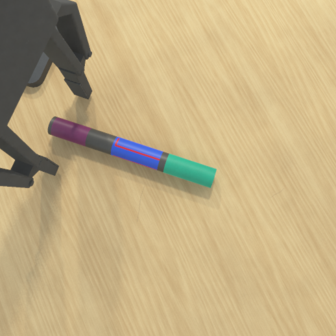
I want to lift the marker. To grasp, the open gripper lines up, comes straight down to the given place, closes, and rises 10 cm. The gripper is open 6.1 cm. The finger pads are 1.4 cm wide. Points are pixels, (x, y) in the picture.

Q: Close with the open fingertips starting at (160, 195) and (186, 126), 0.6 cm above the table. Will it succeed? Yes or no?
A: Yes
